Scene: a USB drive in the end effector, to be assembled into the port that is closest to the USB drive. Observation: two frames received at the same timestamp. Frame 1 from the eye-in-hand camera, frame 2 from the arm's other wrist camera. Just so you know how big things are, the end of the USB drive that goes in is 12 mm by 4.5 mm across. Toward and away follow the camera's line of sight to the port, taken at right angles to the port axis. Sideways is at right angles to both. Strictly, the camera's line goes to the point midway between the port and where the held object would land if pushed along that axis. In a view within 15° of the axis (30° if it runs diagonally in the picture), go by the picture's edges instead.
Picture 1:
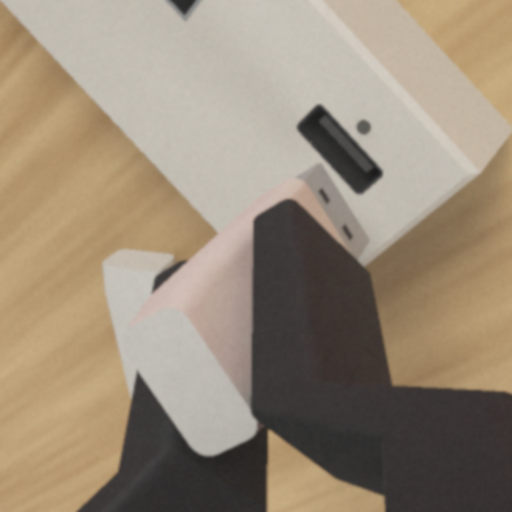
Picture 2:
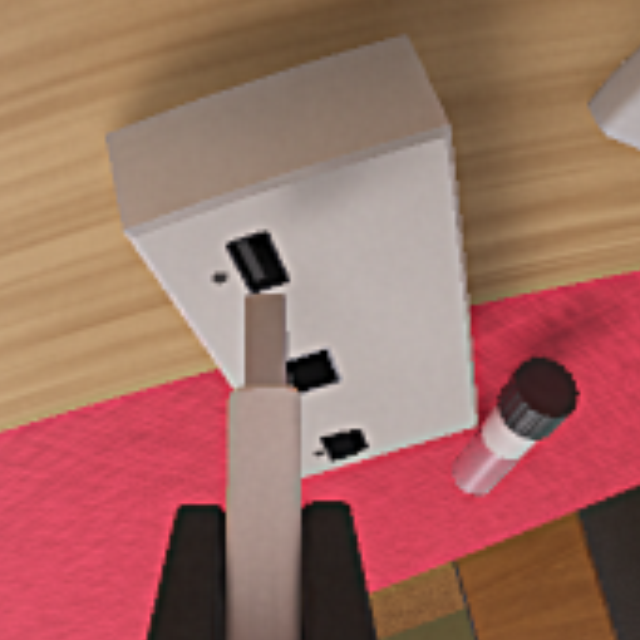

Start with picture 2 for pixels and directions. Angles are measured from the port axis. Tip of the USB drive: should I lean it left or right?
Left.
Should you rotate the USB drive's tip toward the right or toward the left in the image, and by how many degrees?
Toward the left, 13°
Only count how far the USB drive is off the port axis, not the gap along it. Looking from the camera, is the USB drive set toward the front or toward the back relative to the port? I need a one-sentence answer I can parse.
It is set toward the front.
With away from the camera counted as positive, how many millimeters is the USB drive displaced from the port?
-4.9 mm
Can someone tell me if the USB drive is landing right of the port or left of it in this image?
It's landing left of it.
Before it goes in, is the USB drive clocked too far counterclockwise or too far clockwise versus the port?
clockwise
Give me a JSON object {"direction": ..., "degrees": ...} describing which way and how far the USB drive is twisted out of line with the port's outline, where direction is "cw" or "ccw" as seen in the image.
{"direction": "cw", "degrees": 12}
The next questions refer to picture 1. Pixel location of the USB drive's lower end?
(331, 209)
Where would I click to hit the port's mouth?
(339, 150)
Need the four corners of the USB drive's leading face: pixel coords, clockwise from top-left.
(292, 178), (321, 161), (371, 240), (342, 256)
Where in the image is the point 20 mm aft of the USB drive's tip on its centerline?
(288, 262)
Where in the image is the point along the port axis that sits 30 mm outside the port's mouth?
(234, 246)
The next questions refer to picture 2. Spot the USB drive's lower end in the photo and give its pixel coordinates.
(267, 318)
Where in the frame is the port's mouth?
(258, 263)
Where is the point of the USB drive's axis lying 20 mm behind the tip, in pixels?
(266, 478)
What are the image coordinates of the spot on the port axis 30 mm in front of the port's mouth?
(316, 474)
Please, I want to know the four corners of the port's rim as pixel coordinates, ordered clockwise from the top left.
(227, 244), (265, 231), (287, 281), (252, 292)
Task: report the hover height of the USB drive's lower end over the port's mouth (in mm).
11.3
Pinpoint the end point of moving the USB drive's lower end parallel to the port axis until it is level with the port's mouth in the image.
(247, 244)
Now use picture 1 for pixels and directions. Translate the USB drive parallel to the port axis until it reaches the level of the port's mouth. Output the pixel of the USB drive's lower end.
(365, 175)
